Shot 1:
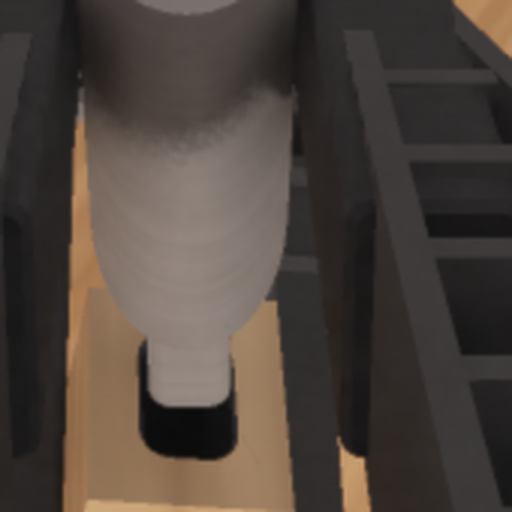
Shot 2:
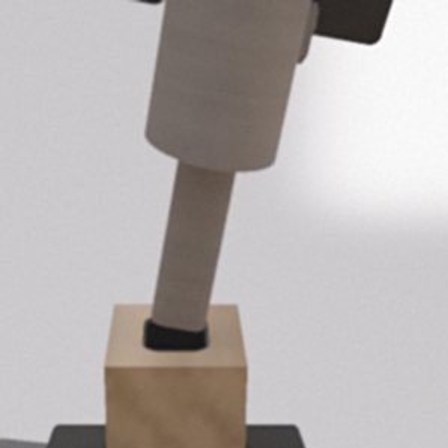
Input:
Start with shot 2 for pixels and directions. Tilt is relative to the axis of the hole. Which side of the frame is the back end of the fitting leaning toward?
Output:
Right
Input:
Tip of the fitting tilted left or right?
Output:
Left
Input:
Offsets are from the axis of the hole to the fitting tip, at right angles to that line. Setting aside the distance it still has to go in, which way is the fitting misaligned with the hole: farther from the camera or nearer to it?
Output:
Nearer
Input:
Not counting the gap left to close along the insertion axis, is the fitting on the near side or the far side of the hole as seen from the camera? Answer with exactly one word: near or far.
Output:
near
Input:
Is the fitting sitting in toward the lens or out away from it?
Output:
in
